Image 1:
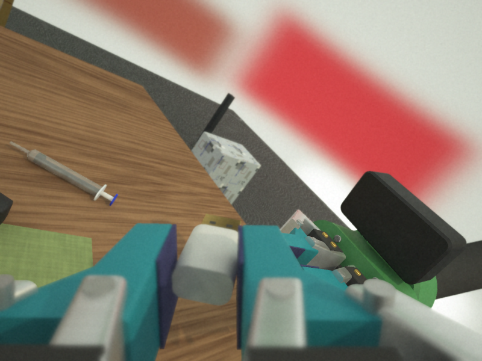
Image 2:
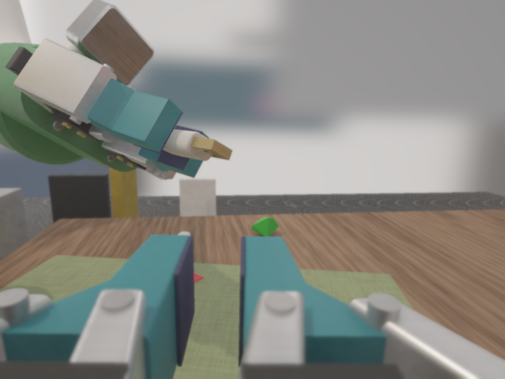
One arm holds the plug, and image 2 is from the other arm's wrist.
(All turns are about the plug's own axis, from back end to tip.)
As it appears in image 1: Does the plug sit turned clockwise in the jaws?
yes
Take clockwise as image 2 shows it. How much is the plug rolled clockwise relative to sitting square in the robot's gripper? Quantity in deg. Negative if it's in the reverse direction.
-8
